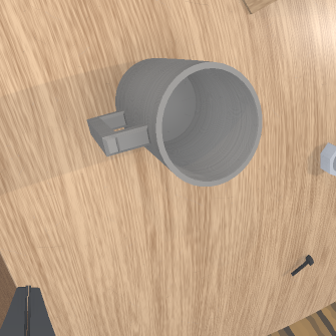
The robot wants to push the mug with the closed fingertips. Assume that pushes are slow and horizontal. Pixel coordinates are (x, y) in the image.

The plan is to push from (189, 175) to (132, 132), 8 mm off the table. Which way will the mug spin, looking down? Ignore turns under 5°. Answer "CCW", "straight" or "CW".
CW
